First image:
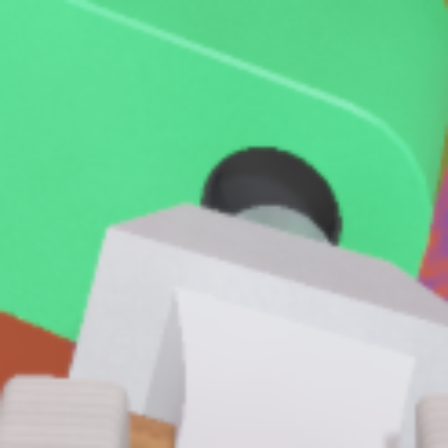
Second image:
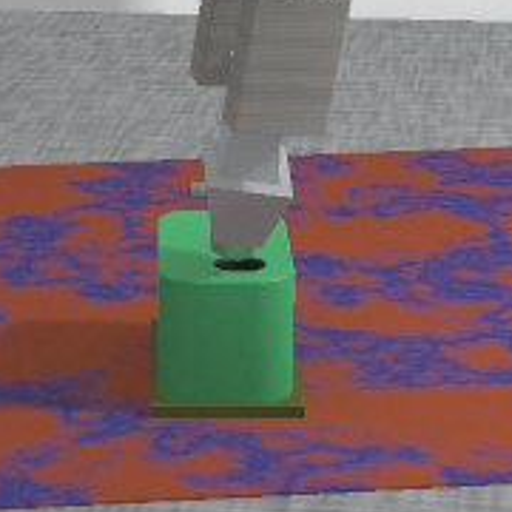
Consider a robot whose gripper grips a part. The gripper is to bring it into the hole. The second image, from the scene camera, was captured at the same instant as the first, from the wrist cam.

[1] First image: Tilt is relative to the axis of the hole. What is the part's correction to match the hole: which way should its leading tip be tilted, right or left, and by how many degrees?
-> Right, 8 degrees

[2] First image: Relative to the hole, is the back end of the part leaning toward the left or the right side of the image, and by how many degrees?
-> Toward the right side, 8 degrees

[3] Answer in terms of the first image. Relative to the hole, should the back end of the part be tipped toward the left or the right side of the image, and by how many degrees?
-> Toward the left side, 8 degrees

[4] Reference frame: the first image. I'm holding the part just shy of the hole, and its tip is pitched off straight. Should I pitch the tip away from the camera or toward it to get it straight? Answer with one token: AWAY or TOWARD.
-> TOWARD

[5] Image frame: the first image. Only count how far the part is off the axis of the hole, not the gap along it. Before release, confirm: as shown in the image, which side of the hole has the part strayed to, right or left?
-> Right

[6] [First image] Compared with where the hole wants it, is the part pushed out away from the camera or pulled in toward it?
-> Pushed out

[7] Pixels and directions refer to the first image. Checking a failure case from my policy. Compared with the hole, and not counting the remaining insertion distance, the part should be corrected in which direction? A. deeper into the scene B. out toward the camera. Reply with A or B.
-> B
